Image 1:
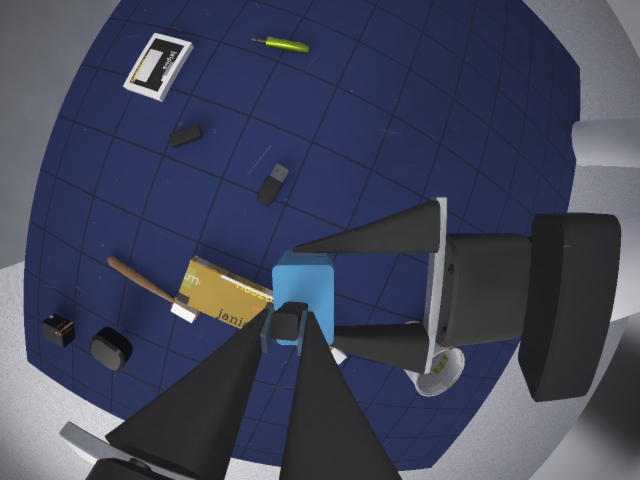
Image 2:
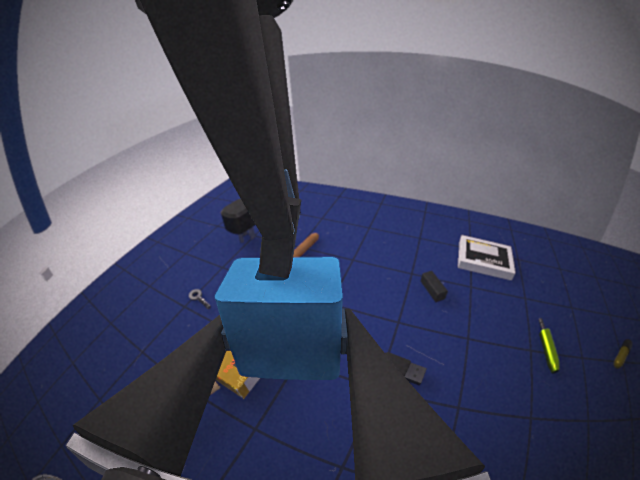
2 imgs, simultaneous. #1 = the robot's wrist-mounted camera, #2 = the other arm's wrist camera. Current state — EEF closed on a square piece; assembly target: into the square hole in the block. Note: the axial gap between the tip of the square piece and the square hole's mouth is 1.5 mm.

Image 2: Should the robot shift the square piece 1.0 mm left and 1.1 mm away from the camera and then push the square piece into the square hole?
No. Tilt the square piece's rear end 12° left and 3° towards the camera, pivoting on its tip. Twist it 2° counterclockwise, as seen from its rear end. Then make that move, and guide it straight in.

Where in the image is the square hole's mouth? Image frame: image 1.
(295, 313)

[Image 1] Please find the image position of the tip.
(296, 313)

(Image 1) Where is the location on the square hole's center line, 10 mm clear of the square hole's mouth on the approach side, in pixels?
(293, 322)

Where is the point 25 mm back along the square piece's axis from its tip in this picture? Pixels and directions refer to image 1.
(284, 326)

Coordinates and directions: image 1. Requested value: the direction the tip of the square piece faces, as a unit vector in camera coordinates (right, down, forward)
[0.14, 0.08, 0.99]

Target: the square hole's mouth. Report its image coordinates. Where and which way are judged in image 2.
(273, 271)

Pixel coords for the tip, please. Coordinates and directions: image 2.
(275, 268)

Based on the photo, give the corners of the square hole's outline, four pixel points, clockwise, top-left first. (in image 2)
(260, 262), (291, 262), (288, 280), (253, 280)

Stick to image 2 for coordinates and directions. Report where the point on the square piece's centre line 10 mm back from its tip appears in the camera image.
(278, 243)

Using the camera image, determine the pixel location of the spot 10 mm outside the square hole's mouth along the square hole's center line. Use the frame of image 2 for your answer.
(270, 247)

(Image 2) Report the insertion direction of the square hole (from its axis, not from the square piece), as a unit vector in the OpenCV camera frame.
[0.04, 0.92, 0.40]

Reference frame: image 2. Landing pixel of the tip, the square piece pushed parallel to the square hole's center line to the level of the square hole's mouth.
(276, 272)

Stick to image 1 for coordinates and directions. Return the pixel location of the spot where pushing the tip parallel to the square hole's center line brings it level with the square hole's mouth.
(297, 311)

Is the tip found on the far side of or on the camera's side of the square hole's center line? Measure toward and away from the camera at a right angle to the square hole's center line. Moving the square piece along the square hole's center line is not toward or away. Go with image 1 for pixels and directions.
camera's side

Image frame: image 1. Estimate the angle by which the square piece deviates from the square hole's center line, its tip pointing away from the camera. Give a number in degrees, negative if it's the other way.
9

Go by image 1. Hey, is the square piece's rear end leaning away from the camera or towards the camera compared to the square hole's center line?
towards

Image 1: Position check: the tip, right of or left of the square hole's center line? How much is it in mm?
right, 0.6 mm
